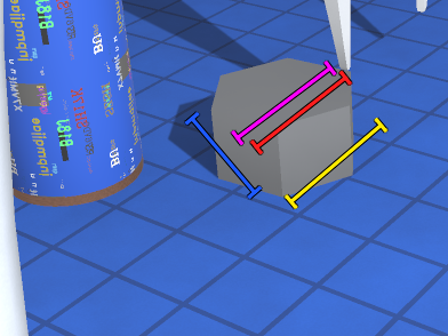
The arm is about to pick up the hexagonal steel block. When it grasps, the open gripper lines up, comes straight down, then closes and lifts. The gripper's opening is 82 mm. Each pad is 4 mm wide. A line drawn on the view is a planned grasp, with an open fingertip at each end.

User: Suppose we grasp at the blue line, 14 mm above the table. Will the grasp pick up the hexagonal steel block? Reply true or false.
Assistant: false
